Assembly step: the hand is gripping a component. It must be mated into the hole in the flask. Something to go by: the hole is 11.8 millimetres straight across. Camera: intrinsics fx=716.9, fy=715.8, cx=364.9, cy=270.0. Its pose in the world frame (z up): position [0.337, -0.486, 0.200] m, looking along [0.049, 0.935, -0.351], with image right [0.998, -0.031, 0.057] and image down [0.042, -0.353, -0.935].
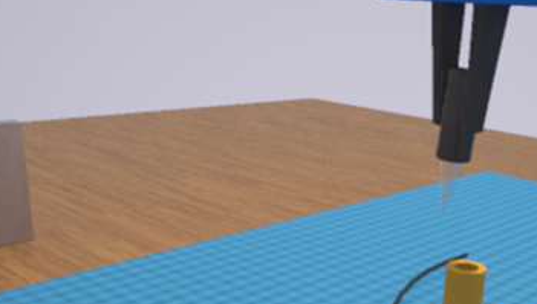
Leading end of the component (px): (443, 211)
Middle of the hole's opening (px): (466, 266)
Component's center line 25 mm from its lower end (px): (453, 158)
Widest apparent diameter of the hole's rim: 25 px
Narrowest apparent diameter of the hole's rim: 8 px
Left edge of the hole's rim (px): (453, 265)
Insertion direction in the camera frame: [-0.06, 0.93, 0.35]
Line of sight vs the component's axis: 78°
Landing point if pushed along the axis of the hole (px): (438, 260)
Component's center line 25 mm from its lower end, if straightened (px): (448, 158)
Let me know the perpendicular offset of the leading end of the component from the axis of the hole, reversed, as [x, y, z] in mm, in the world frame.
[12.1, -7.3, 0.0]
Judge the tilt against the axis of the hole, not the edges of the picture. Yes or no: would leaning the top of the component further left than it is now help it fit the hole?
yes
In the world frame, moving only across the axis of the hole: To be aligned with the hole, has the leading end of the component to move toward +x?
Yes
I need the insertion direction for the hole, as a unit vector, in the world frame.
[0.00, 0.00, -1.00]
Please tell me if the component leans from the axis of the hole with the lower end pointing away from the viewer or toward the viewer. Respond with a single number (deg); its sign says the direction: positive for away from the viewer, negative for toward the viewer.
-3
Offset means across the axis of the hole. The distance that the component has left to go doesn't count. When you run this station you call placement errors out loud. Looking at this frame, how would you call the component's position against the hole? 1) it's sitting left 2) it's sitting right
1
